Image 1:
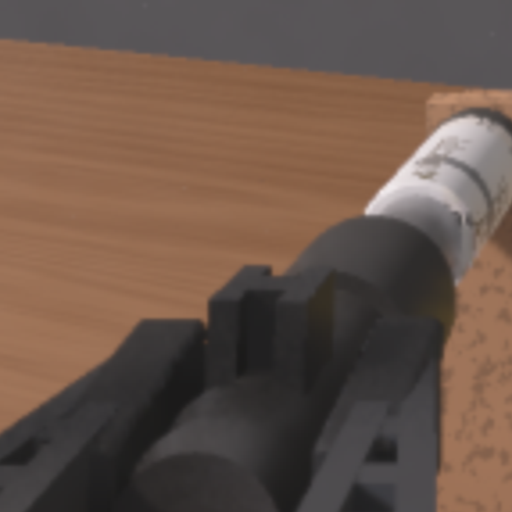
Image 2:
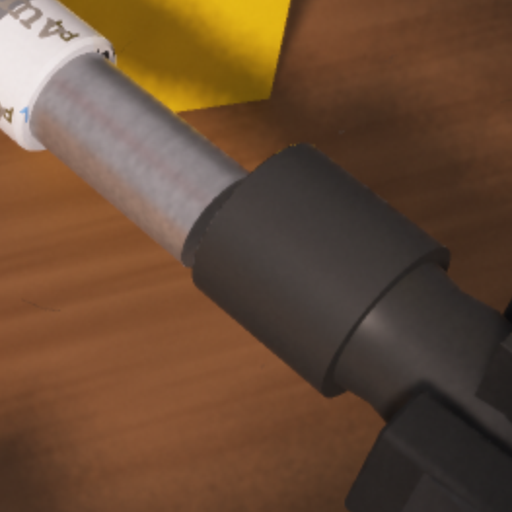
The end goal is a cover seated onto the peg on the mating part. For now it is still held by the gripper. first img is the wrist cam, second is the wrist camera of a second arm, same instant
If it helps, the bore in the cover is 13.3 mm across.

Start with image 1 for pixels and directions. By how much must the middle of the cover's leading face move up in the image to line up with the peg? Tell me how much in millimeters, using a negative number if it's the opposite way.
-2.2
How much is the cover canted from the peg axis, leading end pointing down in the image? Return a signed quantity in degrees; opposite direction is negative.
0
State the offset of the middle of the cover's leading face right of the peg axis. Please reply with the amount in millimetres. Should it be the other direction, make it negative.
2.0
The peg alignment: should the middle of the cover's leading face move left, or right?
left
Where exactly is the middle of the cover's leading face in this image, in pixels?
(373, 300)
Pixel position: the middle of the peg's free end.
(363, 310)
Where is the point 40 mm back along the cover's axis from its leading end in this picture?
(260, 454)
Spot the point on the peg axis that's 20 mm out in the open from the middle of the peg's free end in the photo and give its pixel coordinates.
(312, 377)
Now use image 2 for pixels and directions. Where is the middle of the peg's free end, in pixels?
(221, 222)
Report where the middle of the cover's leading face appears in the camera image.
(254, 216)
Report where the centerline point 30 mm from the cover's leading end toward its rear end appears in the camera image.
(463, 386)
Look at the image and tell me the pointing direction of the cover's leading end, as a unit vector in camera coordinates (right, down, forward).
[-0.69, -0.61, 0.40]
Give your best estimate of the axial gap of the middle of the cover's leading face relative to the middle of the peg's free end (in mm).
2.9 mm
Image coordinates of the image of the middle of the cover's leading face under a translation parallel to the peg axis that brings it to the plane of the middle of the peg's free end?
(236, 201)
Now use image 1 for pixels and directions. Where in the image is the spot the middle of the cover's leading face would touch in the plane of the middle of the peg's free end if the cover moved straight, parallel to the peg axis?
(379, 292)
